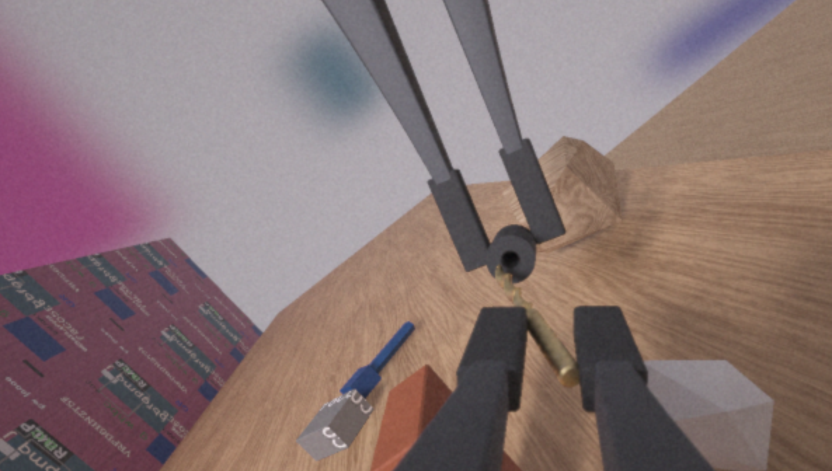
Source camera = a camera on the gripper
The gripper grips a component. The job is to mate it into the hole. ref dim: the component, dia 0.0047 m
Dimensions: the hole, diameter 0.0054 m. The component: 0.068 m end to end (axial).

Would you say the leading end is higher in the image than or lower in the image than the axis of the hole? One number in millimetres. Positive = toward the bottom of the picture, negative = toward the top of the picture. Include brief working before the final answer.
Leading end at [499, 271], hole at [510, 260]
Gap along the axis ≈ 5.3 mm
Pushed straight in, it lands at [501, 267]
Its miss has a component of 7.5 px toward the bottom of the picture
Scale that way ≈ 3.11 px/mm
Offset = 7.5 / 3.11 = 2.4 mm
Answer: +2.4
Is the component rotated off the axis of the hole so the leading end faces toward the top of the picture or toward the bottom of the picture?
up
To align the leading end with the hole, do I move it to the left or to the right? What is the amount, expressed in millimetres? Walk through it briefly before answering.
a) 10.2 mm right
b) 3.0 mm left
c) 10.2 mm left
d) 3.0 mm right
Leading end at [499, 271], hole at [510, 260]
Gap along the axis ≈ 5.3 mm
Pushed straight in, it lands at [501, 267]
Its miss has a component of 9.5 px to the left
Scale that way ≈ 3.18 px/mm
Offset = 9.5 / 3.18 = 3.0 mm
Answer: d
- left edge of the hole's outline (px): [501, 260]
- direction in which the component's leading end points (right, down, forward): [-0.22, -0.30, 0.93]
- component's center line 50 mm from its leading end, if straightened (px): [479, 327]
